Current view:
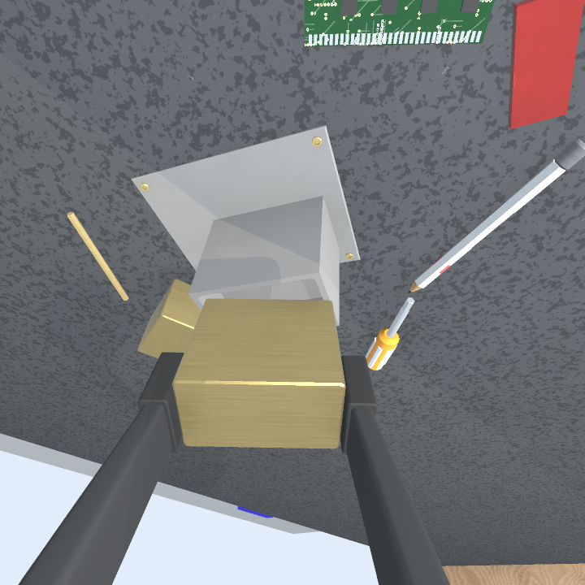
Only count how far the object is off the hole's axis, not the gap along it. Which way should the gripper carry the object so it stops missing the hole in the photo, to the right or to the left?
It should carry it to the left.
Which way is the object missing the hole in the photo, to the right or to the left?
It's missing it to the right.
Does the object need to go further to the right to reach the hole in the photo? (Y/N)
N
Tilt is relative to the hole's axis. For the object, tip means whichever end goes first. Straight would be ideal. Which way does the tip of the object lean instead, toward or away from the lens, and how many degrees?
Away from the lens, 19°
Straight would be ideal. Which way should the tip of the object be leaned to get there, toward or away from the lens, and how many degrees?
Toward the lens, 19°
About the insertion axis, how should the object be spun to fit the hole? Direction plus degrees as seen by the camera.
CCW 18°
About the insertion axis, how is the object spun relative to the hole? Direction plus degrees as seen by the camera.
CW 18°
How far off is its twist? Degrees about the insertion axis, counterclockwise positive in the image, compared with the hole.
-18
